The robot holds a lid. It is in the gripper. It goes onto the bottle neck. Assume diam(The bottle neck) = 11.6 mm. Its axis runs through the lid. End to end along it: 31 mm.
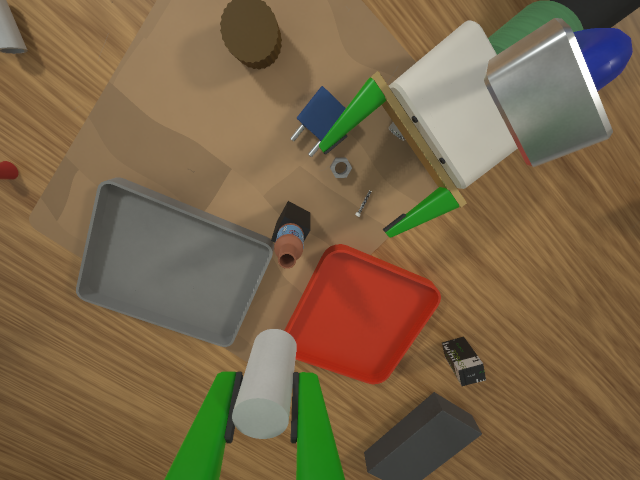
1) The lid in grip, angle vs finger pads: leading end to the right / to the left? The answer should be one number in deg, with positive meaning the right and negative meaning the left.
3.1
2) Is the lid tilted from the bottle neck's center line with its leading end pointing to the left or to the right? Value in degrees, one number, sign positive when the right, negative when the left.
2.5
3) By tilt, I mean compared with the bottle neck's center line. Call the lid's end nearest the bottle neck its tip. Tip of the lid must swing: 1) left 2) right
1
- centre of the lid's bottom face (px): (275, 345)
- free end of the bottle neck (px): (287, 260)
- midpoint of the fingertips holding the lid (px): (268, 374)
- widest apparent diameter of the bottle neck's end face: 18 px
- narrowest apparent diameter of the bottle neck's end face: 16 px
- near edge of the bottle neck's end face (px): (288, 252)
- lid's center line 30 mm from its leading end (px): (261, 415)
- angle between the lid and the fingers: 18.4°
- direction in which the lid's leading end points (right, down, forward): [0.02, -0.35, 0.94]
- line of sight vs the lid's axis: 41.8°
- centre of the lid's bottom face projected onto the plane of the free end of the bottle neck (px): (287, 260)
